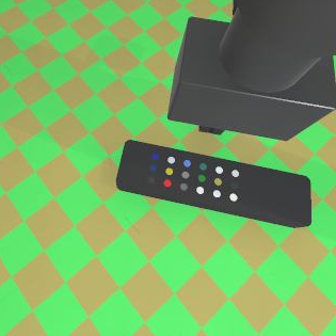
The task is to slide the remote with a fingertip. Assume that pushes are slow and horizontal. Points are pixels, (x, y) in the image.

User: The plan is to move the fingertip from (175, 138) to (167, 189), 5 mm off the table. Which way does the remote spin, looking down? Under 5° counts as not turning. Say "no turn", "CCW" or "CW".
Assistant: CCW
